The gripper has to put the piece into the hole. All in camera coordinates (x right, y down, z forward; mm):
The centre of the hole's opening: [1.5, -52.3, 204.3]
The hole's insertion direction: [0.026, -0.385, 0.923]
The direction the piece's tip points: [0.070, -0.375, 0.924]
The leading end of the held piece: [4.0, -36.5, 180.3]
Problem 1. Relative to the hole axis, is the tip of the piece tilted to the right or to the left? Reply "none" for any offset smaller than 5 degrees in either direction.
none
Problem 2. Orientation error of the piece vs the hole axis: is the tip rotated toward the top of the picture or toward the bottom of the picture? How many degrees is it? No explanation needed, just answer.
Down, 1 degree
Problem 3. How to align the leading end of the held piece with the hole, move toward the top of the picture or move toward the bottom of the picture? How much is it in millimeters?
Up, 5 mm
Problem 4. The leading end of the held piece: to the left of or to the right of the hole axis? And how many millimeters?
Right, 3 mm
